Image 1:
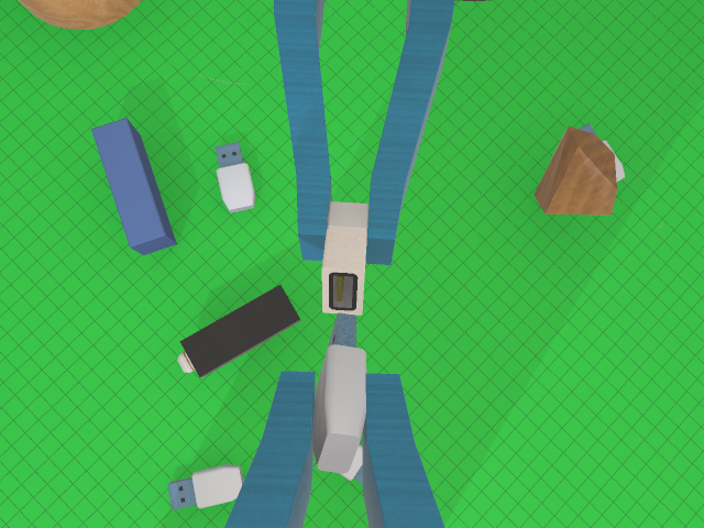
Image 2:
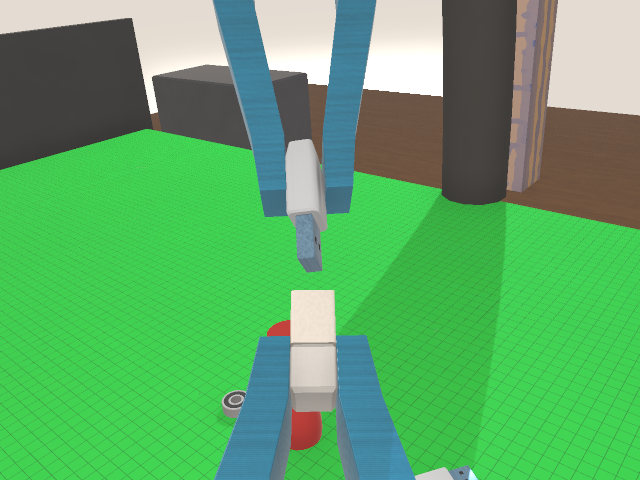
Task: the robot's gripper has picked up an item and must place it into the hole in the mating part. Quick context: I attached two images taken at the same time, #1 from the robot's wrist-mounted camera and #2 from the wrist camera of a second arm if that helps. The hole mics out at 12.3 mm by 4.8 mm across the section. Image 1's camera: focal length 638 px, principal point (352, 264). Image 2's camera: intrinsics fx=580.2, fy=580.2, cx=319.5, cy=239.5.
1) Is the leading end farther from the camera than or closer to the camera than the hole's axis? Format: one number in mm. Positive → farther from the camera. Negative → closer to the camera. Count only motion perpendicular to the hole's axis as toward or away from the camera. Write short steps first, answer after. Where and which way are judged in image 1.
Image 1: leading end at (341, 331), hole at (342, 292)
Image 2: leading end at (310, 265), hole at (312, 305)
Let g be the gap along the axis, d the offset away from image 1's camera, and s the offset to the right in image 1
s ≈ 0.6 mm
In image 1 it looks 9.3 mm out along the axis: 0.77 g + 0.63 d = 9.3
In image 2 it looks 10.4 mm out along the axis: 0.91 g - 0.42 d - 0.02 s = 10.4
Solving: g = 11.7 mm, d = 0.5 mm
Answer: 0.5
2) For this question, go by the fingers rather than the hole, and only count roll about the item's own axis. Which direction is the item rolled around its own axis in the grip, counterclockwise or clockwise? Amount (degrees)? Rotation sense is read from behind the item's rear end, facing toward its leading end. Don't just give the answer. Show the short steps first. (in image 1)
Across its leading end, its midline runs from (332, 330) to (351, 333)
Square in the fingers, that would run from (332, 331) to (351, 331)
So it's rolled about 11° clockwise
Answer: 11° clockwise
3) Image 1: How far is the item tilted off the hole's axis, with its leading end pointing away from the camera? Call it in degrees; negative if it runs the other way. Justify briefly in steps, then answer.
If it were straight, the item would be seen about 54° from end-on
It's seen about 44° from end-on
Its rear end leans 54 - 44 = 10° closer to the camera, so its leading end points farther from the camera
Answer: 10
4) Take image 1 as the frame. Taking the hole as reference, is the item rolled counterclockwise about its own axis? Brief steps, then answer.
Across its leading end, its midline runs from (332, 330) to (351, 333)
Matched to the hole, that would run from (332, 331) to (351, 331)
So it's rolled about 11° clockwise
Answer: No
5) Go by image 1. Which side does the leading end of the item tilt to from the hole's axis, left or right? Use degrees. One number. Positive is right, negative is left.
-2
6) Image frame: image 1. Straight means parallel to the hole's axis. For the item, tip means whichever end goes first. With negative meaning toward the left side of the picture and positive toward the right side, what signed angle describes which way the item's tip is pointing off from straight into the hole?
-2°
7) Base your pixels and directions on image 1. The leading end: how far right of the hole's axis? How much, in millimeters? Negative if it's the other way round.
0.6
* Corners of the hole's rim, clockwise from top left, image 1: (333, 275), (353, 276), (351, 308), (333, 306)
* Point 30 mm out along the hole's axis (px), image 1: (333, 399)
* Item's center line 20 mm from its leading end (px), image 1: (339, 398)
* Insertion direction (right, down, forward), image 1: [0.06, -0.74, 0.67]
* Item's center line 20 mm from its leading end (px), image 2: (306, 195)
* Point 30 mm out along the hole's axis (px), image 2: (311, 205)
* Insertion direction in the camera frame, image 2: [0.01, 0.86, -0.52]
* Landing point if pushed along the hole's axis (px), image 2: (310, 306)
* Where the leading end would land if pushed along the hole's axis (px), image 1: (345, 293)
